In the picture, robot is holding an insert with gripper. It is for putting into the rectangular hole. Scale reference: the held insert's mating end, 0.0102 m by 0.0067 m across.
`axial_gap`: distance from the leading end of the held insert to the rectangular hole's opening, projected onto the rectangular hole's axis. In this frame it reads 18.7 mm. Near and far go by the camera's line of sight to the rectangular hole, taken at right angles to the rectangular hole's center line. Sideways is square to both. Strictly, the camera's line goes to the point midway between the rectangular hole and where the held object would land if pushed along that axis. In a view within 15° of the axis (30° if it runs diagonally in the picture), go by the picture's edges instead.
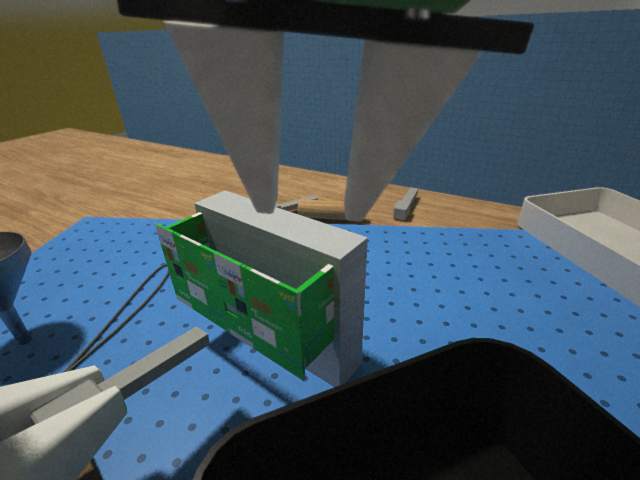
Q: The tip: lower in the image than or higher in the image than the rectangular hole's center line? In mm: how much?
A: lower, 2.7 mm
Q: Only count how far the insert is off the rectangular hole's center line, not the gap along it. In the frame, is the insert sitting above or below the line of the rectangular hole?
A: Below
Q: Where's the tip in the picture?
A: (203, 335)
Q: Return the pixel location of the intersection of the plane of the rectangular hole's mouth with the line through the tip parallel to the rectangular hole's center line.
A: (230, 315)
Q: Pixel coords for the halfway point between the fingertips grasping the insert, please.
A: (112, 387)
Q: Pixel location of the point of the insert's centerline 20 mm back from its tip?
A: (168, 356)
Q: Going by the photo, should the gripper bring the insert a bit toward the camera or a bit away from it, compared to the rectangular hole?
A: A bit toward the camera, 4.1 mm.
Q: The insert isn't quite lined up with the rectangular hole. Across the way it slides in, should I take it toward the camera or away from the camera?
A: toward
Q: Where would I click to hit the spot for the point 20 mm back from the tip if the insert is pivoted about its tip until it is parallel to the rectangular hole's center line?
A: (169, 359)
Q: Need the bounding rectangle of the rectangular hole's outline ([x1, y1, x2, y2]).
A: [223, 301, 237, 318]
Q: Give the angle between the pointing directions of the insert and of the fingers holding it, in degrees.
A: 0 deg
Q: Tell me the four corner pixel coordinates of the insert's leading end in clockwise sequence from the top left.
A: (196, 326), (208, 333), (209, 344), (198, 336)
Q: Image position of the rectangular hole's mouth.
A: (230, 309)
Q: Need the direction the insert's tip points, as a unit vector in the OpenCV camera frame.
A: [0.62, -0.35, 0.70]
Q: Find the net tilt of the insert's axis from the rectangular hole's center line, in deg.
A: 5 deg
